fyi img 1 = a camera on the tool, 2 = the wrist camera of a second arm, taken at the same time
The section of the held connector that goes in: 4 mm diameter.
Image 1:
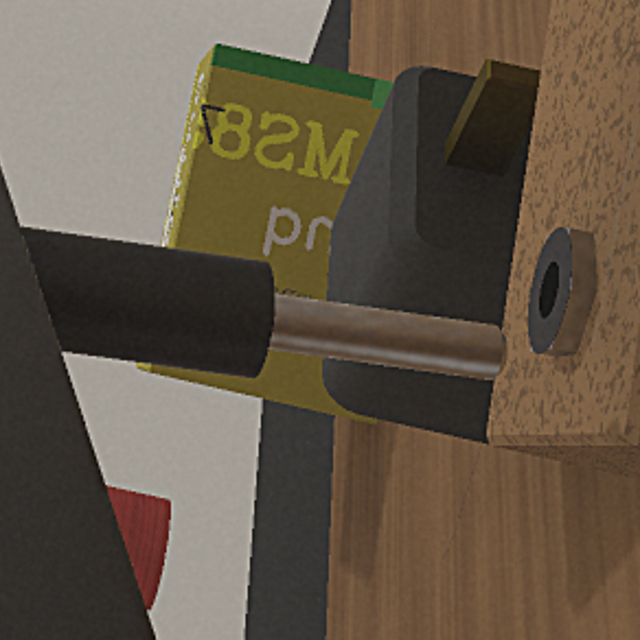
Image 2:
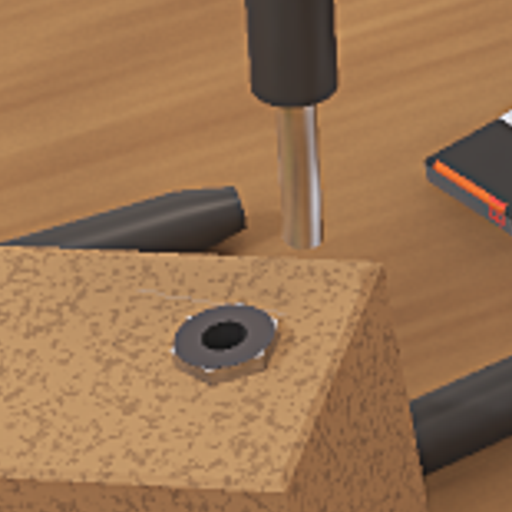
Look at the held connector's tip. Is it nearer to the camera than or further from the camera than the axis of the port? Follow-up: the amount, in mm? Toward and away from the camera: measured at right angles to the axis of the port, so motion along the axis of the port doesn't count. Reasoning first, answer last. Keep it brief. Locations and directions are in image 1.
Image 1: tip at [500, 353], port at [549, 290]
Image 2: tip at [303, 243], port at [224, 336]
Let g be the gap along the axis, d the offset away from image 1's camera, and s the offset downward in image 1
s ≈ 5.5 mm
In image 1 it looks 2.5 mm out along the axis: 0.96 g + 0.28 d - 0.01 s = 2.5
In image 2 it looks 7.3 mm out along the axis: 0.8 g - 0.51 d - 0.32 s = 7.3
Solving: g = 5.4 mm, d = -9.3 mm
Answer: nearer, 9.3 mm

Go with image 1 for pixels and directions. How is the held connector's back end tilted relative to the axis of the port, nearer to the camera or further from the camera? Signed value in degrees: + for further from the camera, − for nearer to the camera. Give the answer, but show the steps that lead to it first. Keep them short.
If it were straight, the held connector would be seen about 75° from end-on
It's seen about 69° from end-on
Its back end leans 75 - 69 = 6° nearer to the camera, so its tip points further from the camera
Answer: -6
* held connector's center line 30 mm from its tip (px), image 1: [95, 296]
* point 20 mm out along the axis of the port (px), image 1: [298, 233]
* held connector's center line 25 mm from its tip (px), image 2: [290, 22]
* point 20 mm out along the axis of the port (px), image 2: [187, 171]
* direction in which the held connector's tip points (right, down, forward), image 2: [-0.04, 0.84, 0.53]
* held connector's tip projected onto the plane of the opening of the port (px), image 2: [312, 286]
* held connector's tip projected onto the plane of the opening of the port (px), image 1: [573, 370]
